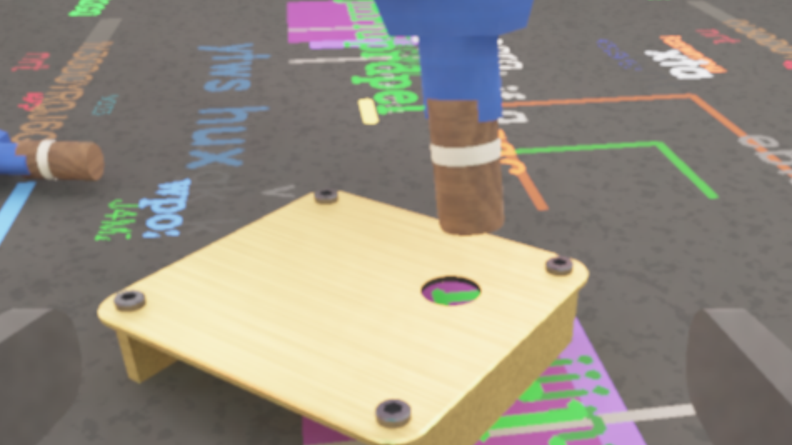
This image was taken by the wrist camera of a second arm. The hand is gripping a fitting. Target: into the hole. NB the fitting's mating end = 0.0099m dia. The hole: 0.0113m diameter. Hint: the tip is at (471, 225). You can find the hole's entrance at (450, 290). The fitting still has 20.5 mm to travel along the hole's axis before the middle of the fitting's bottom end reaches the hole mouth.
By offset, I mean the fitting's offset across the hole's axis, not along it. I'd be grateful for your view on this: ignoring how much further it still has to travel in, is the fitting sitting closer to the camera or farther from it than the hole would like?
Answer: closer
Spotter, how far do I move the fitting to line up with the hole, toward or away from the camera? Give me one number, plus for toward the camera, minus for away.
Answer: -15.7 mm
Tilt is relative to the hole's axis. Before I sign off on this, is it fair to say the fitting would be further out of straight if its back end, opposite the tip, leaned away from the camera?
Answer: Yes
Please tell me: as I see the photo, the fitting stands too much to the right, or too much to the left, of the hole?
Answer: Too much to the right
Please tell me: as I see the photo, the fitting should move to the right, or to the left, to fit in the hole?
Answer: To the left
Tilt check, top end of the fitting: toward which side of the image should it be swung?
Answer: Right
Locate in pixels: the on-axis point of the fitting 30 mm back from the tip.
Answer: (455, 11)
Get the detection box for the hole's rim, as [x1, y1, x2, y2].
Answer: [419, 275, 481, 306]
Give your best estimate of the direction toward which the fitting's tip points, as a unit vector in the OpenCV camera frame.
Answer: [0.08, 0.87, 0.48]
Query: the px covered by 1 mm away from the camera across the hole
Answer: 2.8
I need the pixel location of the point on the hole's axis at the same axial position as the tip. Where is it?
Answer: (451, 184)
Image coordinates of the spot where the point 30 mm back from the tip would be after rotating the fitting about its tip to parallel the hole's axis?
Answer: (475, 15)
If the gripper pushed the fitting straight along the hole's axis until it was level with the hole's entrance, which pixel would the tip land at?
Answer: (469, 338)
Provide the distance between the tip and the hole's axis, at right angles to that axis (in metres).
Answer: 0.0160 m
